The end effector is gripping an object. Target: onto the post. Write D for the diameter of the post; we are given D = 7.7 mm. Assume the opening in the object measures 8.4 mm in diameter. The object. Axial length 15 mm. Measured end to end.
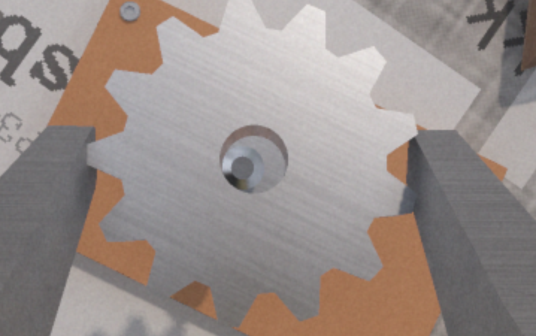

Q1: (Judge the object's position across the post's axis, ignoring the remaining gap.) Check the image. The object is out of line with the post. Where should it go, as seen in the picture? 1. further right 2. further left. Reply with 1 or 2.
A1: 2
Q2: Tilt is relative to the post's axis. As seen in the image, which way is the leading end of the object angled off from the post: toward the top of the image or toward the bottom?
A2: bottom
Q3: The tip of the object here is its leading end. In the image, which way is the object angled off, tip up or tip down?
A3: Tip down
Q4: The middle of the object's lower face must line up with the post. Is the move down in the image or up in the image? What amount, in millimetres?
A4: down, 0.2 mm
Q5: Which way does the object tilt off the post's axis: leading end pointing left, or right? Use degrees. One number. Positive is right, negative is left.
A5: 0
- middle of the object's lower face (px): [253, 166]
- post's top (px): [242, 167]
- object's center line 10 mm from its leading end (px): [253, 161]
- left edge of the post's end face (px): [230, 167]
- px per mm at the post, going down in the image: 5.7
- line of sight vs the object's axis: 4°
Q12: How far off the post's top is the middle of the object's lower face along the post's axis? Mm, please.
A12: Hard to tell from nearly end-on: probably 31 to 51 mm. A side view would help.
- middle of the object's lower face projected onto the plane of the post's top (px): [252, 166]
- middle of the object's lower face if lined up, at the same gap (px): [240, 168]
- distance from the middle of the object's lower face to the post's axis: 1.7 mm
